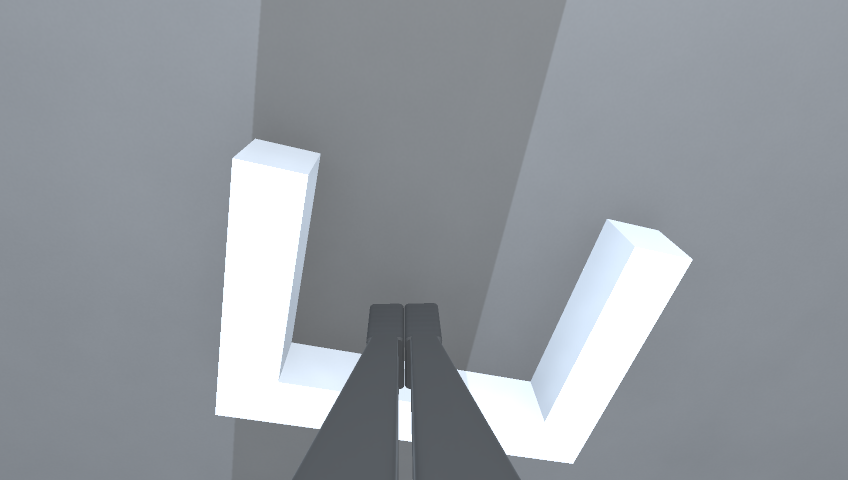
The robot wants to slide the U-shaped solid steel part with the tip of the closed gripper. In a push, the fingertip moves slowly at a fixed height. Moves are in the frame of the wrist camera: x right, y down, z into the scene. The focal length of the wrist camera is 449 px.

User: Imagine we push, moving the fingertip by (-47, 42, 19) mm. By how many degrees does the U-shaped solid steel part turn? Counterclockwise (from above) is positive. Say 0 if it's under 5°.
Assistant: 21
